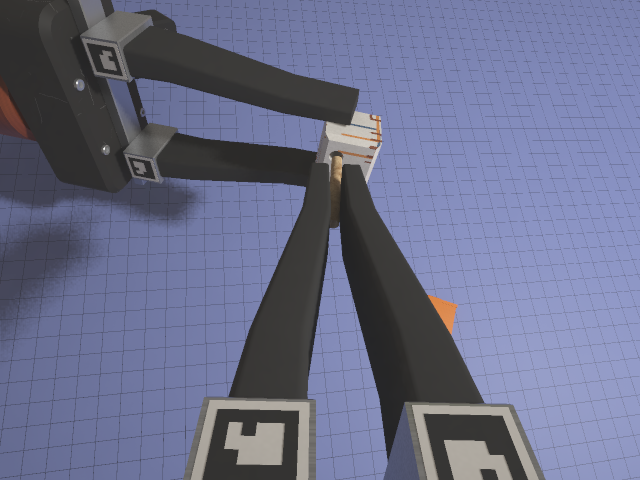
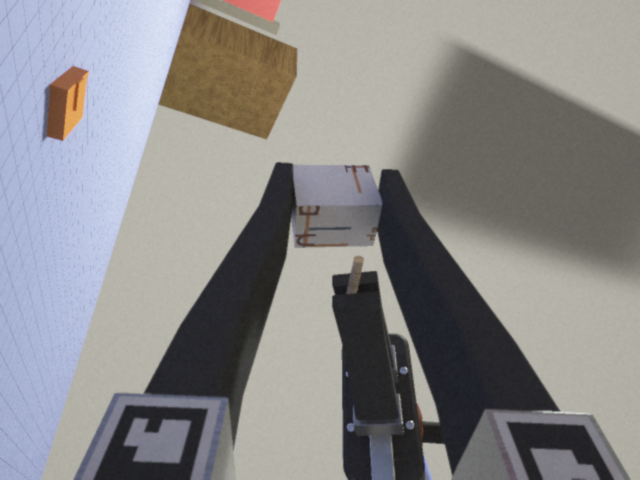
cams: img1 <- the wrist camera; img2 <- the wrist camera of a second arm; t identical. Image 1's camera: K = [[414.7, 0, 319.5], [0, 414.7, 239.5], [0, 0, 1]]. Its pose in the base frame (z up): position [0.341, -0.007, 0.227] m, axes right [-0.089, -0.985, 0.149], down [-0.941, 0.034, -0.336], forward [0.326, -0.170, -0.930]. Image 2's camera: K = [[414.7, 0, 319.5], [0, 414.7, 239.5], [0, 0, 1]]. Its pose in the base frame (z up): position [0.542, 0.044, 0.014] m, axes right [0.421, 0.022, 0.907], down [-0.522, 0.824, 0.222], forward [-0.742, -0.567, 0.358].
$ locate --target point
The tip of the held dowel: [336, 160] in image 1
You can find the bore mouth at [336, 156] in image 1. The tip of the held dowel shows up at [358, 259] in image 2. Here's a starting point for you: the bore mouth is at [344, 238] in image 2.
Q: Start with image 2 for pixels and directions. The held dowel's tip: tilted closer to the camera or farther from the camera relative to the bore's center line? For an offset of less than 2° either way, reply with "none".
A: none
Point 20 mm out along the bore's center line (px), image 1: [334, 189]
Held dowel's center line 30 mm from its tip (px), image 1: [333, 216]
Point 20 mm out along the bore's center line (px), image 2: [338, 273]
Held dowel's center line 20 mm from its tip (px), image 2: [351, 291]
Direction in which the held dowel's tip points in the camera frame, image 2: [0.09, -0.72, -0.69]
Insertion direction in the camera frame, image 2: [0.09, -0.72, -0.69]
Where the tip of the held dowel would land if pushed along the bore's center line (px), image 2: [363, 239]
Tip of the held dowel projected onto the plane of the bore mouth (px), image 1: [337, 142]
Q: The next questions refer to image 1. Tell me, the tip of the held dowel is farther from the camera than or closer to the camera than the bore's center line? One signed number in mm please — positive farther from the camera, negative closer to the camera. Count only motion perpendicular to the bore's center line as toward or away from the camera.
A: -7.2
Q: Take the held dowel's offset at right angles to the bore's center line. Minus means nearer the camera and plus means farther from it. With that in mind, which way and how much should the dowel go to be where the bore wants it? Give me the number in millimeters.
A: +7.2 mm
